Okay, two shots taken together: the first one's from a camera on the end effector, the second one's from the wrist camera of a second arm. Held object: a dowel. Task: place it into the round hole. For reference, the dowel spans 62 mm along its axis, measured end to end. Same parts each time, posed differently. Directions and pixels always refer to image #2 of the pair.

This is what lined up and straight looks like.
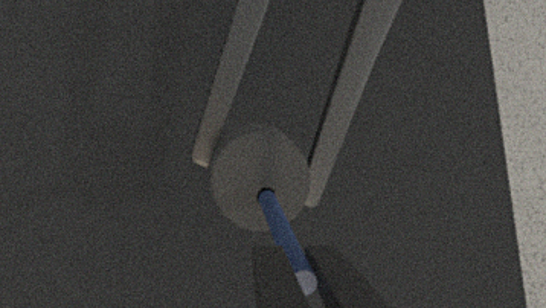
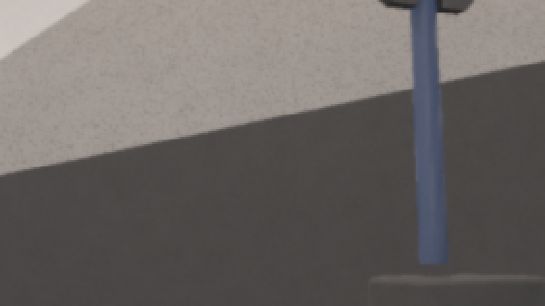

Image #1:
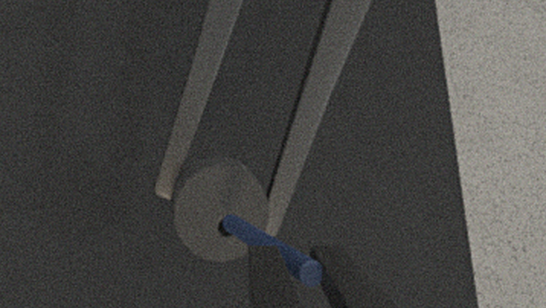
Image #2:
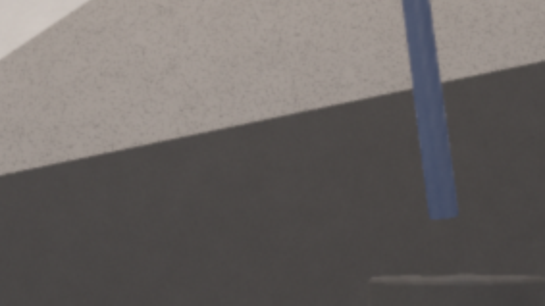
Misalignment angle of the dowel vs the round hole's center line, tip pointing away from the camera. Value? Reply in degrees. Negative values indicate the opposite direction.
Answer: 10

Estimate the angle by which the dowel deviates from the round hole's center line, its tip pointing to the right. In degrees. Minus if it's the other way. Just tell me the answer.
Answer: 5

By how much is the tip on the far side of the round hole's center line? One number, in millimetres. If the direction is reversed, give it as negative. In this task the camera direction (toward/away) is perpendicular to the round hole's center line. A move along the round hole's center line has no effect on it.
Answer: -4.3

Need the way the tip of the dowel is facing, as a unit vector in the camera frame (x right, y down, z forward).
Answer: [0.12, 0.99, -0.08]

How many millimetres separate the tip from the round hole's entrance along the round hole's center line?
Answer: 10.6 mm

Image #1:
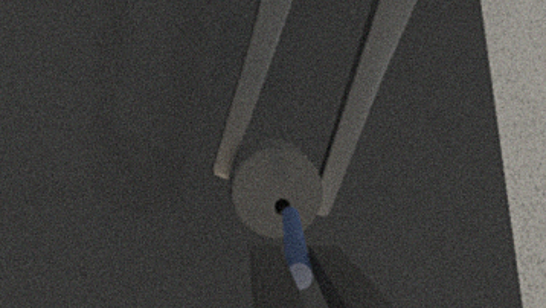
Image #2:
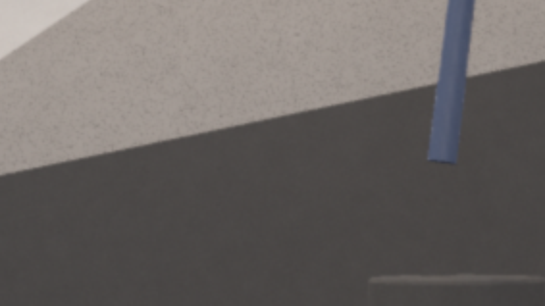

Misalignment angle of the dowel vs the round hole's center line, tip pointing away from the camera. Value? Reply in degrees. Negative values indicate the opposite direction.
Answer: 1

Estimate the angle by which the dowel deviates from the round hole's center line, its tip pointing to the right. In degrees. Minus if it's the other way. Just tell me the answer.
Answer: -9

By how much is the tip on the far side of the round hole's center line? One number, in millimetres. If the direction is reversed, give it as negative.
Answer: -2.7

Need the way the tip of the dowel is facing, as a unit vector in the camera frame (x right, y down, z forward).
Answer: [-0.15, 0.97, -0.19]

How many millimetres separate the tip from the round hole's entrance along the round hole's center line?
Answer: 20.7 mm

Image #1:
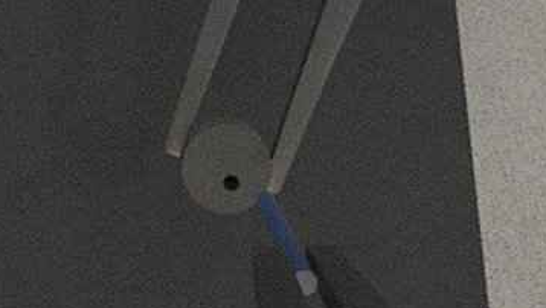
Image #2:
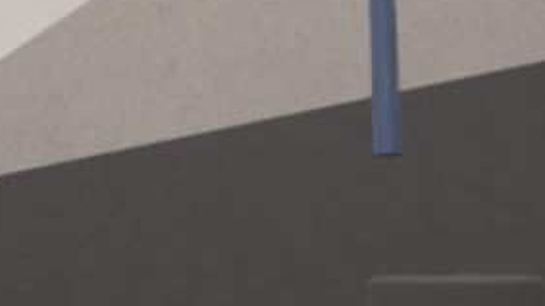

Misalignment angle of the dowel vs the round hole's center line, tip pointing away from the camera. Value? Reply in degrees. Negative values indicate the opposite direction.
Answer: 0

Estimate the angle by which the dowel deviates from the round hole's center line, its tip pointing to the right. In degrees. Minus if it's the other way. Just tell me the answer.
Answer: 1

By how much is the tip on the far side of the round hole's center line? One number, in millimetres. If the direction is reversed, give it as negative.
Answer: -4.8

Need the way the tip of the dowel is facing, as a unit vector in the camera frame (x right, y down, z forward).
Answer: [0.02, 0.97, -0.23]

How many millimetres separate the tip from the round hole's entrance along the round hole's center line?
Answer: 21.9 mm

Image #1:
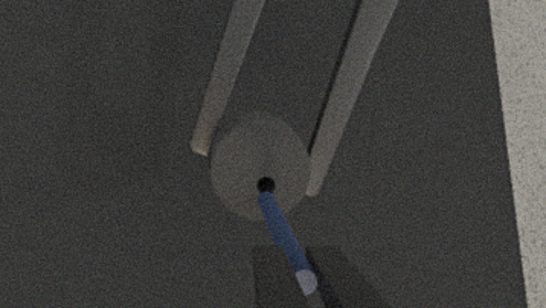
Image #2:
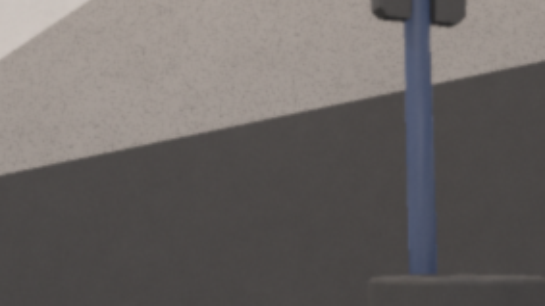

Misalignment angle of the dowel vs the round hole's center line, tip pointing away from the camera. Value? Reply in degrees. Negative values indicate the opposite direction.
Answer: 2

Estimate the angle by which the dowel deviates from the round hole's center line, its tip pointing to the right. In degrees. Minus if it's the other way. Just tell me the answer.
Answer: -1

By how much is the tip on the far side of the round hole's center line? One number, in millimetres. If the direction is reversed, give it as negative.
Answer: 3.7

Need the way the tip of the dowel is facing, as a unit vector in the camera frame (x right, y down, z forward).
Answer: [0.00, 0.98, -0.20]

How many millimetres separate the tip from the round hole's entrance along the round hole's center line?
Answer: 0.5 mm
